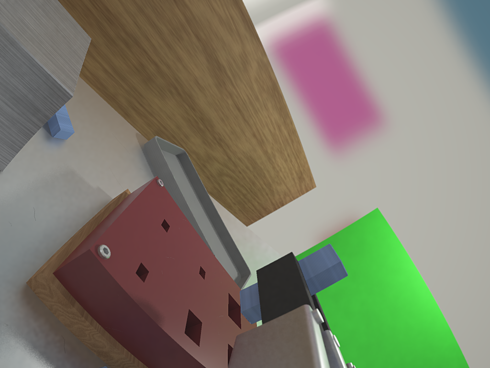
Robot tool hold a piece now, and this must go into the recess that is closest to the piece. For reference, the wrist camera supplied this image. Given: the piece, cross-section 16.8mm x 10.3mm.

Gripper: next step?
It's lined up and straight, so guide it straight in.

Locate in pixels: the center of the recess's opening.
(193, 327)

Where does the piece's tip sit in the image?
(244, 307)

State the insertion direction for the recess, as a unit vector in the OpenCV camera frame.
[-0.86, 0.50, 0.11]

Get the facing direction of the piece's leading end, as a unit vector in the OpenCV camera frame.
[-0.86, 0.50, 0.11]

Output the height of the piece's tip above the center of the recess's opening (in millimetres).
31.9

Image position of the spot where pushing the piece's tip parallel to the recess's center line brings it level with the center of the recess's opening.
(194, 328)

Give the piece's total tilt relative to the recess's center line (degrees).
0
